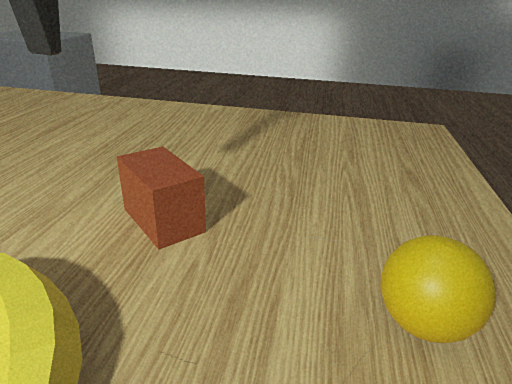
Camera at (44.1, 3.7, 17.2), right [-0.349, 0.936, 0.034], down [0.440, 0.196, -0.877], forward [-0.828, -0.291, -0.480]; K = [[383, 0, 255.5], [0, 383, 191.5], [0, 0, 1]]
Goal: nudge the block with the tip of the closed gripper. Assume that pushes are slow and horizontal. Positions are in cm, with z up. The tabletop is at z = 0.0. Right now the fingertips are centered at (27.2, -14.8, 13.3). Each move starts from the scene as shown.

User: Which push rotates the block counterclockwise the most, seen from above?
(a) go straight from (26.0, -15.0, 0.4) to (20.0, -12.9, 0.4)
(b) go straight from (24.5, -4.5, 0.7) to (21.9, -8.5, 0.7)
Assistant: (b)

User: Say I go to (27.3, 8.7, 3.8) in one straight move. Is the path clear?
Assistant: No.

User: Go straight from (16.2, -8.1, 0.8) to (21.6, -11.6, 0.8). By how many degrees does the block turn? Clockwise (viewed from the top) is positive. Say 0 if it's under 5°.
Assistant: 0

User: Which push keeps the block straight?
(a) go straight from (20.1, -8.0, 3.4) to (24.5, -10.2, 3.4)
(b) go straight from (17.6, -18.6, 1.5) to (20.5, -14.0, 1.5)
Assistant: (b)

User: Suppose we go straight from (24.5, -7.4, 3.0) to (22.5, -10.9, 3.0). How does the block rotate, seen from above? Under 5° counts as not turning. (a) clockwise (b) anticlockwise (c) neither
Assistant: c

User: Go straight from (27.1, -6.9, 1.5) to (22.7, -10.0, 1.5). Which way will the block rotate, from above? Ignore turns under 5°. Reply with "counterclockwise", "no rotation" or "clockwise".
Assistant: counterclockwise

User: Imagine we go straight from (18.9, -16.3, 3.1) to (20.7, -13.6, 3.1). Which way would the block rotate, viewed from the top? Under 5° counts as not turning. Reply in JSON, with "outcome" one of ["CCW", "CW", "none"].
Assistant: {"outcome": "none"}

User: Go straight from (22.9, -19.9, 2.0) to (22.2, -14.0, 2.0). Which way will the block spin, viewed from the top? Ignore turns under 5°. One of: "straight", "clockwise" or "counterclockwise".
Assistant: clockwise

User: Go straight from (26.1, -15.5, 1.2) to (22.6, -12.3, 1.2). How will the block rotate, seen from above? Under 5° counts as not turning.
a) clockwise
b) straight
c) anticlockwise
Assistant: b

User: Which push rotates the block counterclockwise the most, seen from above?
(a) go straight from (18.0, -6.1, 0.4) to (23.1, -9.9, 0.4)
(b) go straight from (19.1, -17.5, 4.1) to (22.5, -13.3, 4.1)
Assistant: (b)

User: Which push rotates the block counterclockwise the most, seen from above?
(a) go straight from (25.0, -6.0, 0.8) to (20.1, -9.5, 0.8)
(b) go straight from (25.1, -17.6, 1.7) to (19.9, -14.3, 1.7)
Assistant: (a)
